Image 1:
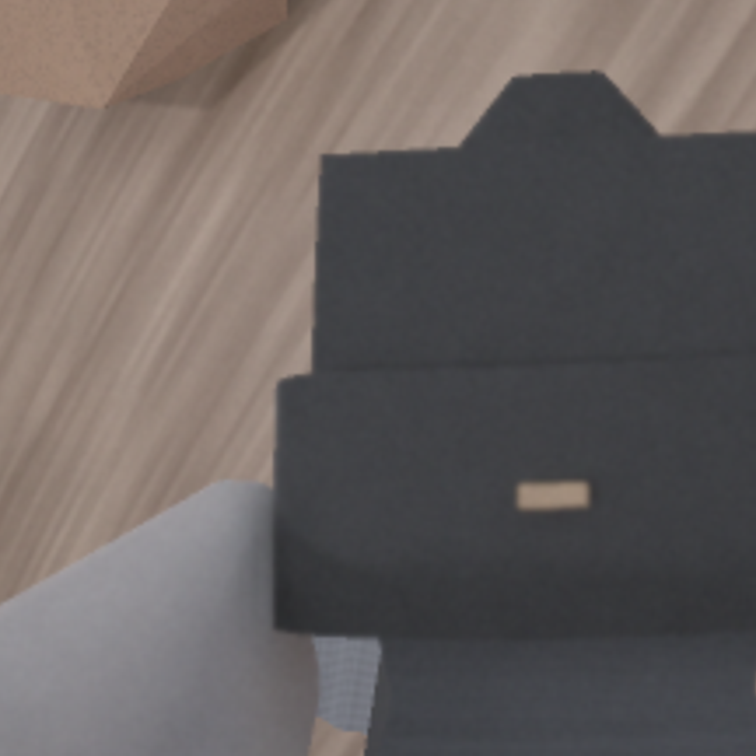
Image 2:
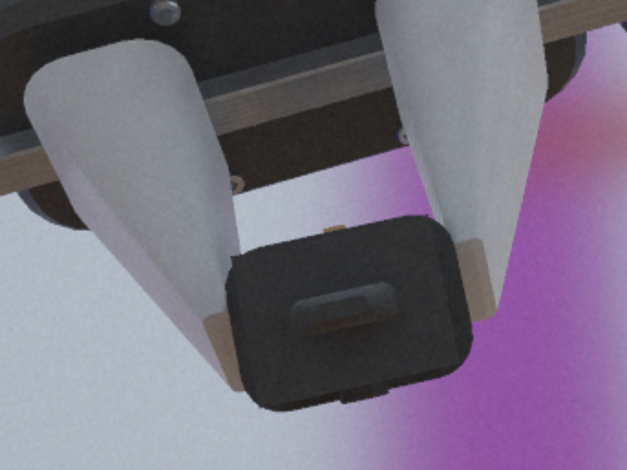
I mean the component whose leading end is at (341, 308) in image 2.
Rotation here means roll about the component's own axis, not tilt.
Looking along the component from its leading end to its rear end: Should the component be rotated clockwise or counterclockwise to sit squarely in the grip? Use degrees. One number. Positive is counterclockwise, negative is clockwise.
4.0

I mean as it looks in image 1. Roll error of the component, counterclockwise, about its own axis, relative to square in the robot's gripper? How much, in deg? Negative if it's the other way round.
4.0

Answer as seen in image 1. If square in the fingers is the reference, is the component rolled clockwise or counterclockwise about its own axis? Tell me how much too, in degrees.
counterclockwise, 4.0 degrees

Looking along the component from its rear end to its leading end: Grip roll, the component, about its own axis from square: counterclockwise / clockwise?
counterclockwise
